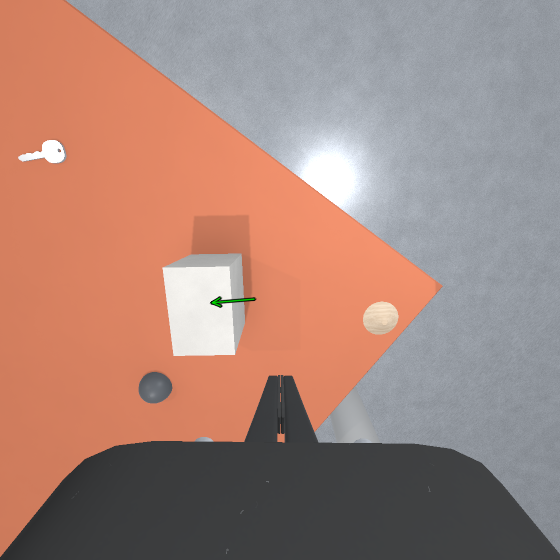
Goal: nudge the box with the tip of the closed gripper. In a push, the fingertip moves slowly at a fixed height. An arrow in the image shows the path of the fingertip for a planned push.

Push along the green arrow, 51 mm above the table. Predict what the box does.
It slides along with almost no turn.

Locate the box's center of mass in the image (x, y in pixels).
(210, 299)
